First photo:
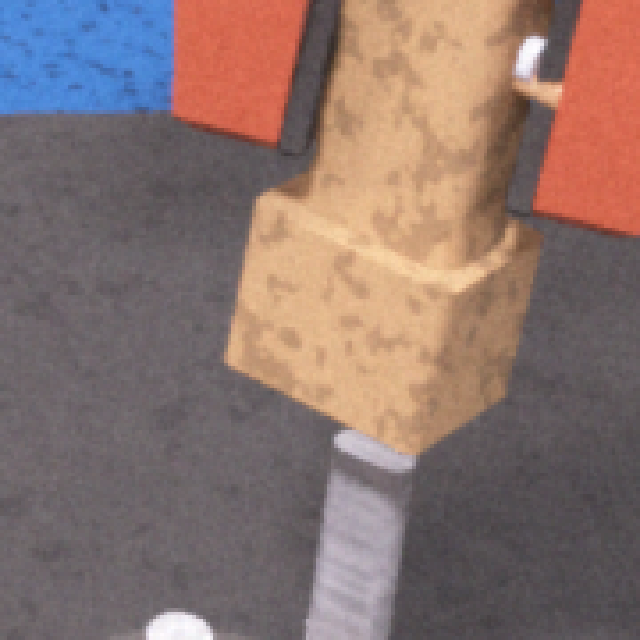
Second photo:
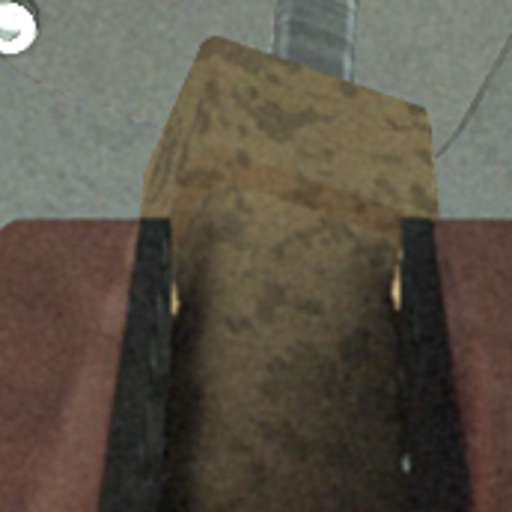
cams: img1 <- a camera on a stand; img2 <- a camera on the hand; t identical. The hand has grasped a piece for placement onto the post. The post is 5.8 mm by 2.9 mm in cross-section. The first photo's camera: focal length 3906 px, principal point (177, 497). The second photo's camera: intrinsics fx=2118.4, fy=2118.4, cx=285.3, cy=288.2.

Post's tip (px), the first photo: (375, 450)
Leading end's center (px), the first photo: (365, 380)
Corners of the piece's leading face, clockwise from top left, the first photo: (218, 364), (321, 303), (509, 396), (411, 461)
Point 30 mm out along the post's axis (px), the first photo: (438, 31)
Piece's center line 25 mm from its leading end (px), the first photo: (443, 29)
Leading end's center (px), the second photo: (284, 145)
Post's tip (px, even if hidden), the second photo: (309, 91)
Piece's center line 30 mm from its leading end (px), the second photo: (284, 482)
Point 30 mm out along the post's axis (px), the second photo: (279, 411)
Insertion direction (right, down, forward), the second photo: [0.06, -0.63, 0.78]
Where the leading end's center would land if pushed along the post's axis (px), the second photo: (289, 97)
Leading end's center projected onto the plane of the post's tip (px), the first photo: (354, 450)

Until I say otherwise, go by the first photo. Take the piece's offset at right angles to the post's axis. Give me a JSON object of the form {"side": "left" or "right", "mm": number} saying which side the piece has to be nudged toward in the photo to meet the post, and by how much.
{"side": "right", "mm": 1.3}

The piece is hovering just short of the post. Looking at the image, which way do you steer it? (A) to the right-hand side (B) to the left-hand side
A

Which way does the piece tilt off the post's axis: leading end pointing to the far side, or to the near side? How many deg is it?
Near side, 1°

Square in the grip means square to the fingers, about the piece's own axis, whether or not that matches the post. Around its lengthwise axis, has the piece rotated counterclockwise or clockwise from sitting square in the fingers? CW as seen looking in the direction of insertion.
Clockwise

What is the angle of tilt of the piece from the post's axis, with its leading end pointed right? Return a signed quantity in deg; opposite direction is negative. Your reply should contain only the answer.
-4

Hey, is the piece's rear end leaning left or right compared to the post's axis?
Right

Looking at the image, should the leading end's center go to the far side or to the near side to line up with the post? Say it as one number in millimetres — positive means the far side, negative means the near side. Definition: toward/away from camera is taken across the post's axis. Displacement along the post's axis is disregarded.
0.4
